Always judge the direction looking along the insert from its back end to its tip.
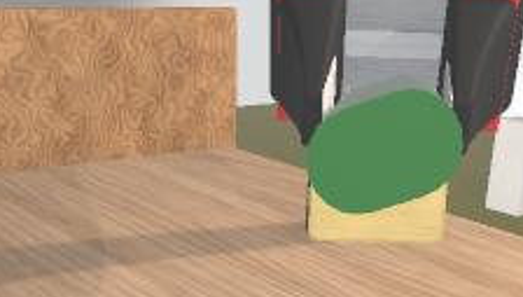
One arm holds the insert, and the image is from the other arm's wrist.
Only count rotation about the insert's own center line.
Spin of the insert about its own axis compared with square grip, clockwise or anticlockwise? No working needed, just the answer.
Clockwise
